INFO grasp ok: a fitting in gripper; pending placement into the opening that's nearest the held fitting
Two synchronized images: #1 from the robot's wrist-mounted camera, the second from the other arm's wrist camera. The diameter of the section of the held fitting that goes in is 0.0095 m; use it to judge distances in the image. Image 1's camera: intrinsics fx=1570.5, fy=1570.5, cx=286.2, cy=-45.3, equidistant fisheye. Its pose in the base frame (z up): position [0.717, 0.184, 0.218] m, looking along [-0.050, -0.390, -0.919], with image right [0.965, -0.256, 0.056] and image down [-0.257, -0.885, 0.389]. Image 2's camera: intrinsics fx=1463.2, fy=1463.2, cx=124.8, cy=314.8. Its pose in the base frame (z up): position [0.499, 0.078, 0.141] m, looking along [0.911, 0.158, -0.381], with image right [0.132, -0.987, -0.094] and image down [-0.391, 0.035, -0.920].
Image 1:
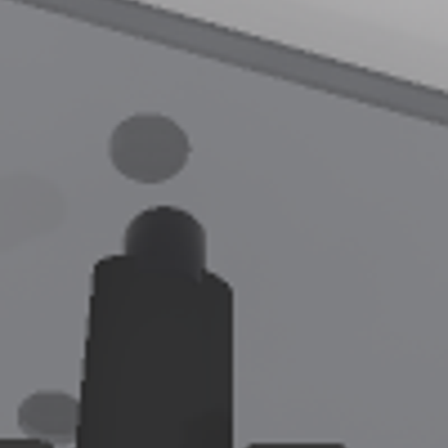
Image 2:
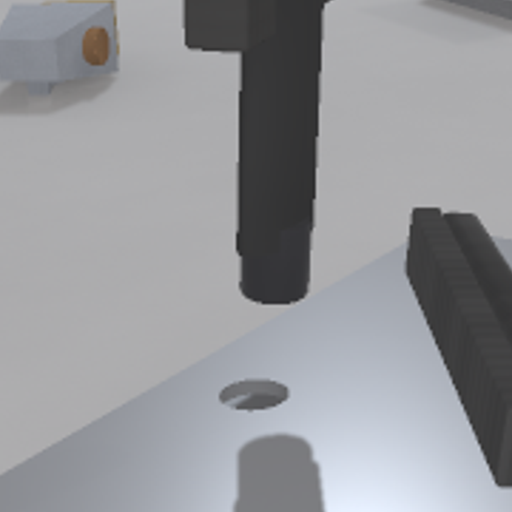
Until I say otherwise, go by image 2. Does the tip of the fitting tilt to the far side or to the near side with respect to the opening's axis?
Far side

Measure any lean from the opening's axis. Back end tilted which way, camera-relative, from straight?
Toward the camera.

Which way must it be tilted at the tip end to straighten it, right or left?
right

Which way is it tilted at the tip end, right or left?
left
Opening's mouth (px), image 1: (149, 148)
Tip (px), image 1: (165, 237)
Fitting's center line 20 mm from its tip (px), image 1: (159, 355)
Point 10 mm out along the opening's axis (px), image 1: (147, 191)
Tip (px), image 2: (274, 290)
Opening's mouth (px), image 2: (254, 394)
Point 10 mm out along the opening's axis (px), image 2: (249, 329)
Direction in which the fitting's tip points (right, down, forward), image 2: [0.01, 0.90, 0.44]
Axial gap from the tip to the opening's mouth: 1.5 cm
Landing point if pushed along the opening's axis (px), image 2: (279, 390)
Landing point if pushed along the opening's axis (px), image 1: (167, 170)
